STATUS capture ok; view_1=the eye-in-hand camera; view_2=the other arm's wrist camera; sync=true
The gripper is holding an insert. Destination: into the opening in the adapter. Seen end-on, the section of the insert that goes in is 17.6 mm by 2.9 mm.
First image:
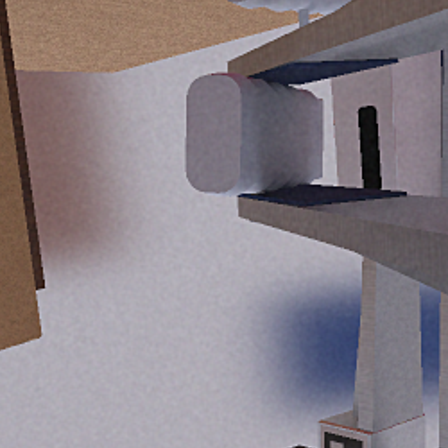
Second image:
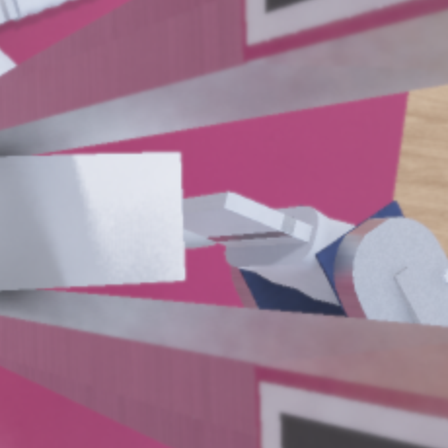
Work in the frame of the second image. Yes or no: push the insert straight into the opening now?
No. Swing the insert's rear end 22 deg up in the image and 2 deg towards the camera, pivoting on its leading end. Turn it 4 deg counterclockwise, as seen from its rear end. Shift the insert 3.3 mm down in the image and 3.3 mm towards the camera. Then slide it straight in.

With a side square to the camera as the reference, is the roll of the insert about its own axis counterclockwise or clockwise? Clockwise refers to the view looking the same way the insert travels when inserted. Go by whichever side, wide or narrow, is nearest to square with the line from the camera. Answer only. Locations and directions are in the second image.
Clockwise

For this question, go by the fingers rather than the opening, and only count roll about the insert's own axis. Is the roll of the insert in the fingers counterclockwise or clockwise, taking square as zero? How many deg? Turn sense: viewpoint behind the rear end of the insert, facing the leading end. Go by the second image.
Clockwise, 4 deg

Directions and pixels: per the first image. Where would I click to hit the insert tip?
(317, 138)

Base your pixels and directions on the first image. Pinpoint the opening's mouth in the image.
(369, 148)

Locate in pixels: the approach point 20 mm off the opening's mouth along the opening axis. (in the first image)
(317, 154)

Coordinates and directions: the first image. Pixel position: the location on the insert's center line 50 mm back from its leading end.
(230, 134)

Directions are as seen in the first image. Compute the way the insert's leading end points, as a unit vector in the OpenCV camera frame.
[0.36, -0.01, 0.93]

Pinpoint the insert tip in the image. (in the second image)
(190, 205)

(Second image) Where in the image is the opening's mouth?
(116, 228)

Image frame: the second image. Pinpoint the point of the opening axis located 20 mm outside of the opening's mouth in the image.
(229, 224)

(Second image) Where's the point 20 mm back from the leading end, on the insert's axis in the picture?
(287, 245)

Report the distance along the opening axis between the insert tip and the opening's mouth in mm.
15.3 mm

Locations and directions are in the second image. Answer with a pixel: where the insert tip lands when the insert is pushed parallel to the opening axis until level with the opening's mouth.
(104, 208)

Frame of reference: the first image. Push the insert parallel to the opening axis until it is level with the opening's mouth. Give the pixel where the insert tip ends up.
(357, 135)
